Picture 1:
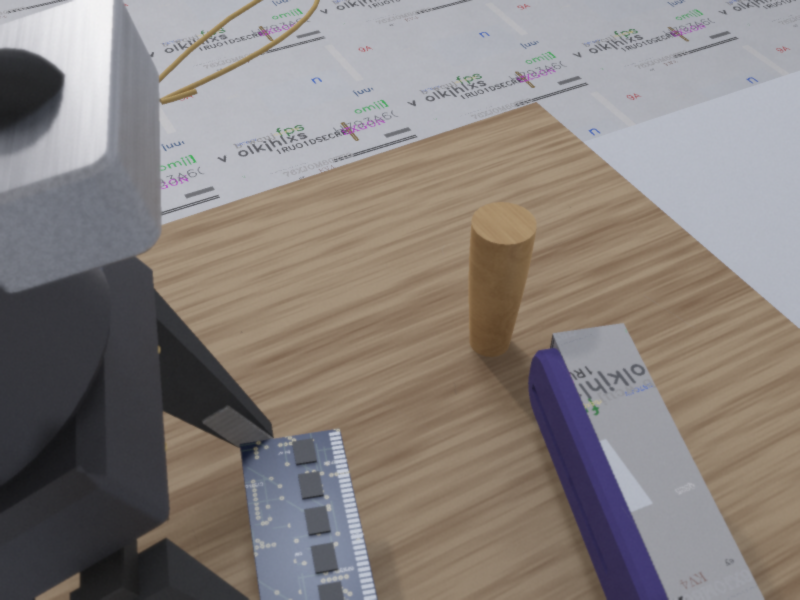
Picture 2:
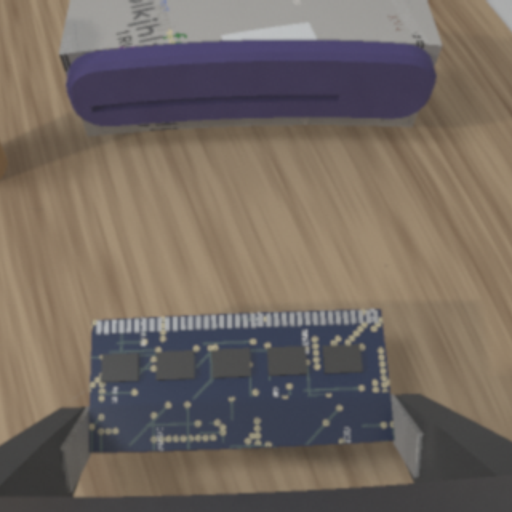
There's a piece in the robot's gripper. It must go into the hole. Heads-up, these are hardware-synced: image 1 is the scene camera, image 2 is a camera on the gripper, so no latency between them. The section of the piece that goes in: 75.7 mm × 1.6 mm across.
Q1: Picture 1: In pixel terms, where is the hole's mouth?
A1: [566, 471]
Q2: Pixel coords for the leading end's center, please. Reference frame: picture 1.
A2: [360, 520]
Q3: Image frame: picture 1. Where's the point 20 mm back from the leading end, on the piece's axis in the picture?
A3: [298, 531]
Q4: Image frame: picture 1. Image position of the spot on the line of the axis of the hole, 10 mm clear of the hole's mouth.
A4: [538, 476]
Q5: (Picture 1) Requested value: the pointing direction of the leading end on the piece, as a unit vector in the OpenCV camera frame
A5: [0.98, -0.13, 0.16]
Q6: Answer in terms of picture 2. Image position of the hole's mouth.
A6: [214, 100]
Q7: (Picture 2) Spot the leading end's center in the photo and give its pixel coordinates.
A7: [236, 314]
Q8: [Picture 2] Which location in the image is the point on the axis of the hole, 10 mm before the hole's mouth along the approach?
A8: [214, 124]
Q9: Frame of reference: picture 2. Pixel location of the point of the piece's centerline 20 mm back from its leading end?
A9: [239, 389]
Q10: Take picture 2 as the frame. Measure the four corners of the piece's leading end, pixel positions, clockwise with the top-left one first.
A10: [98, 319], [375, 308], [374, 311], [99, 321]
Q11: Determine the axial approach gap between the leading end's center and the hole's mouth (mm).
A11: 71.7
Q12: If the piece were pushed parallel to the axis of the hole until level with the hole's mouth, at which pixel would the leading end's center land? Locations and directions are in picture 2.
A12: [228, 102]
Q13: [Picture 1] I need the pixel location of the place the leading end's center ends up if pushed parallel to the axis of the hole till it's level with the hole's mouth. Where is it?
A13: [570, 485]
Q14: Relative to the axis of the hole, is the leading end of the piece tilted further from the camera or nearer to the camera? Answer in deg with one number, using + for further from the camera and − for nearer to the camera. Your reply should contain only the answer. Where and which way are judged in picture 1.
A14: 0.0
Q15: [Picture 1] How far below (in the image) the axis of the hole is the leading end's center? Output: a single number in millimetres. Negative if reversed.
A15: 4.5
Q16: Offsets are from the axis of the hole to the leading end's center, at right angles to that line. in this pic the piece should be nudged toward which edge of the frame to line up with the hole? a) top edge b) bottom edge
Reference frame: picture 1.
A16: a
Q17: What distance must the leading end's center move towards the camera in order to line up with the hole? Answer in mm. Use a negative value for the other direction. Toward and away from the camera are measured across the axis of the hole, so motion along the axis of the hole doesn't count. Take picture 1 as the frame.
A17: -1.3
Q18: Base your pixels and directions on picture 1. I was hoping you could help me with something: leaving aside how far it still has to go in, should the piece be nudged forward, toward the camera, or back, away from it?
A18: back
